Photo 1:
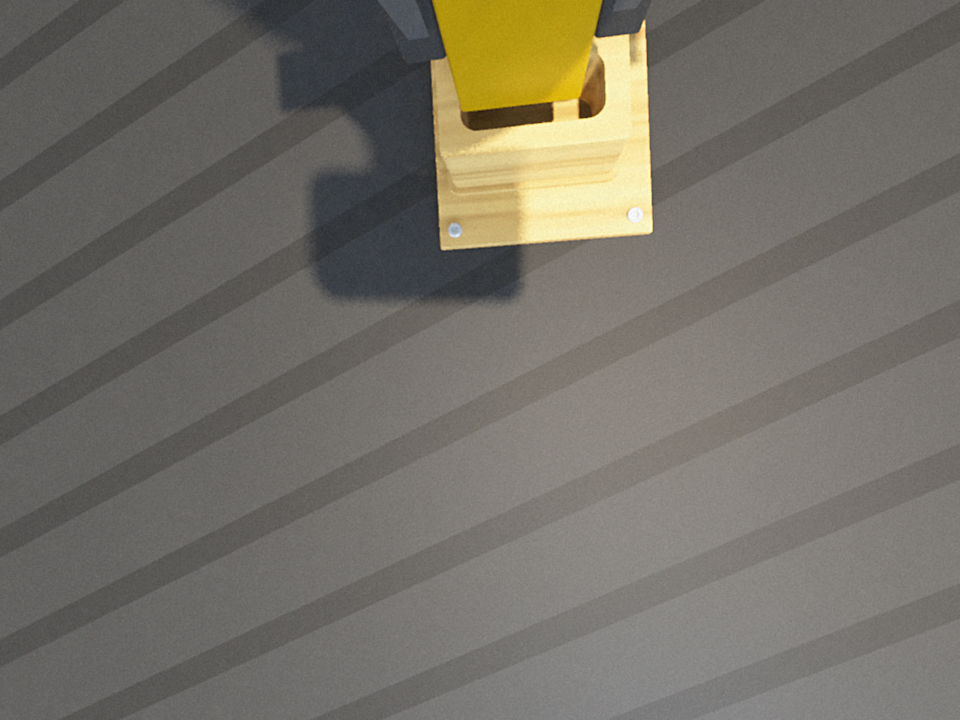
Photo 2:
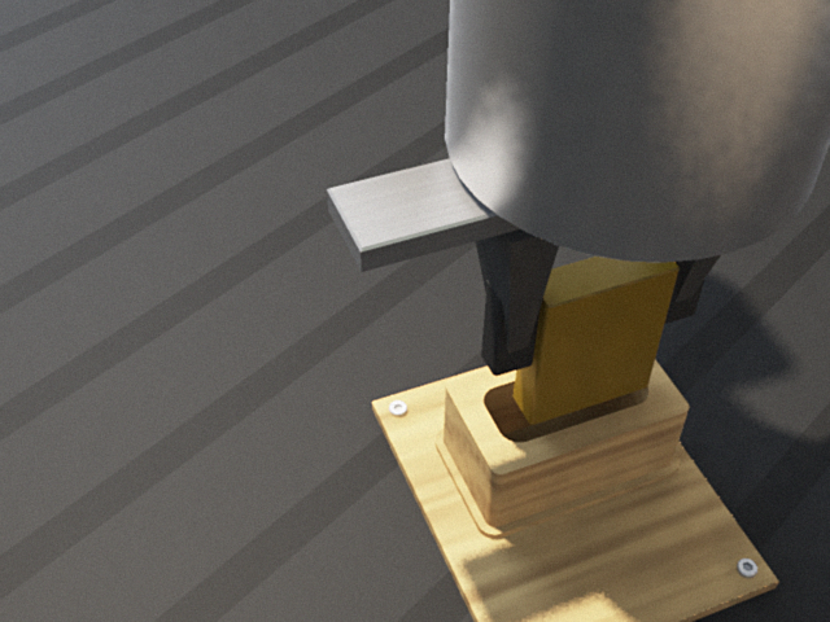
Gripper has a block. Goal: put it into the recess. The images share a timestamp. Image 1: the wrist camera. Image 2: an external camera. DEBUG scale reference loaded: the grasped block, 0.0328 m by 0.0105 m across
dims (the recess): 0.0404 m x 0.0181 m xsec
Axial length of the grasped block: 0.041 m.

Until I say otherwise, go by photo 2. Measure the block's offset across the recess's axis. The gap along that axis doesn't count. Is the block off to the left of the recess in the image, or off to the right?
It's off to the right.

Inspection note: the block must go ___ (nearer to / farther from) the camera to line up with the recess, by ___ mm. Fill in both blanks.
Nearer to, 1.2 mm
